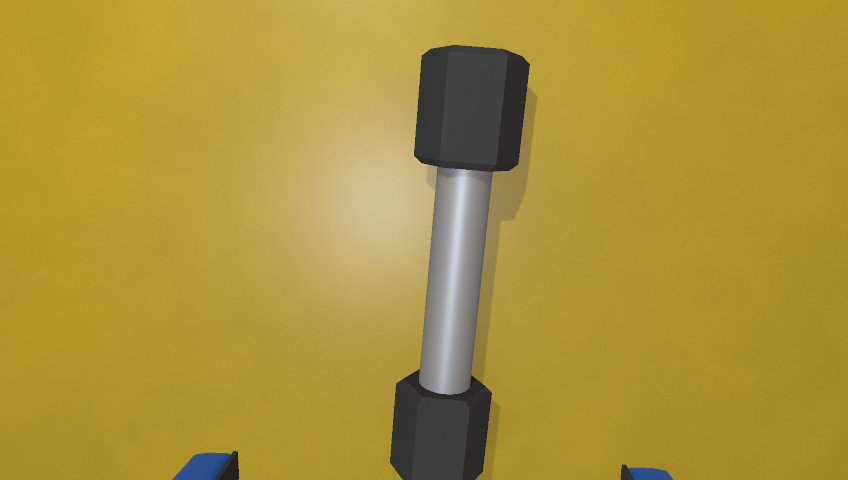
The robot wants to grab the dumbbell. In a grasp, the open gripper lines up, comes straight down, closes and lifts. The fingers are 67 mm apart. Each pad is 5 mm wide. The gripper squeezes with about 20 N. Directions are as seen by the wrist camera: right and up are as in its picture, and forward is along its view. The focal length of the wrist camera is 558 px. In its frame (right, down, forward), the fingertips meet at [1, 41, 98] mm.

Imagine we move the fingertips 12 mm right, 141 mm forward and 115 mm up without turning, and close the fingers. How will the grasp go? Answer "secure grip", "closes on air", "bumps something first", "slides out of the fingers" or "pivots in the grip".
pivots in the grip

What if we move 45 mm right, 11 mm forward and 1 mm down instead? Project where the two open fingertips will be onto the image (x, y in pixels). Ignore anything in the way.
[484, 446] and [833, 457]

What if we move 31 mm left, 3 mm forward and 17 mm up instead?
[73, 363] and [438, 374]

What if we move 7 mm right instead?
[278, 464] and [660, 478]
